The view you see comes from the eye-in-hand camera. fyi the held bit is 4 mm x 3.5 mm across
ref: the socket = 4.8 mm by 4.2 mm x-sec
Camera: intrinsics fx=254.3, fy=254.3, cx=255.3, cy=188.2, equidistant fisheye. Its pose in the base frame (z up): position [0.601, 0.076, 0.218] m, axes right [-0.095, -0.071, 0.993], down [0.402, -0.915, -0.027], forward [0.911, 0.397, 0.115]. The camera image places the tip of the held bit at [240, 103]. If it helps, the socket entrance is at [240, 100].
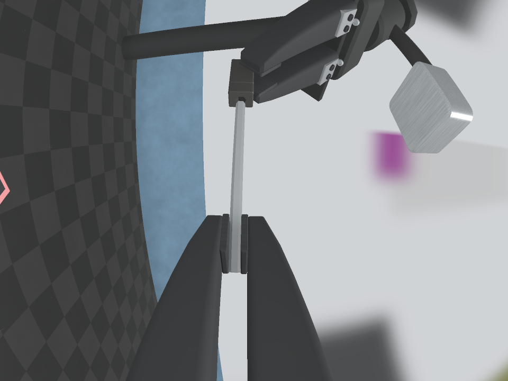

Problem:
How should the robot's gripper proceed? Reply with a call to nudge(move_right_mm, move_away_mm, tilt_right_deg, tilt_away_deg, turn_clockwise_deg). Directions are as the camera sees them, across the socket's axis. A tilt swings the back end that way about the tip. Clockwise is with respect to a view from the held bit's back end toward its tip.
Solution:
nudge(0.0, 0.0, 0, 0, 0)
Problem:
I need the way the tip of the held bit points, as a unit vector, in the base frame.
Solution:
[0.00, 1.00, 0.07]
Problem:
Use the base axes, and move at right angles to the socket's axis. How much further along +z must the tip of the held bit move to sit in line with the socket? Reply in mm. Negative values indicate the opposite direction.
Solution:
0.0
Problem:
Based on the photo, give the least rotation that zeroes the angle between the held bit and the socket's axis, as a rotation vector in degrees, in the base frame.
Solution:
[0, 0, 0]
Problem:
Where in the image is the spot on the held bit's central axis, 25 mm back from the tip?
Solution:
[238, 151]
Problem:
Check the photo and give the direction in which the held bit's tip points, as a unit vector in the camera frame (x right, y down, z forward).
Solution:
[0.00, -0.91, 0.40]
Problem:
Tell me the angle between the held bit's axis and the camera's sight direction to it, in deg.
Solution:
47
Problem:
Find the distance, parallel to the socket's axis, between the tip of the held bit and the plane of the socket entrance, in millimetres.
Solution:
2.0 mm
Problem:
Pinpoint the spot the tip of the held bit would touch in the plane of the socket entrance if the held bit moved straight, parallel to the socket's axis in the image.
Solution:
[240, 100]
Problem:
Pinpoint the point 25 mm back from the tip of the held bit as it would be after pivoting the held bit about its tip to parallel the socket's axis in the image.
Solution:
[238, 151]
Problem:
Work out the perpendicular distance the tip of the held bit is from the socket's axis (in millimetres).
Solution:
0.0
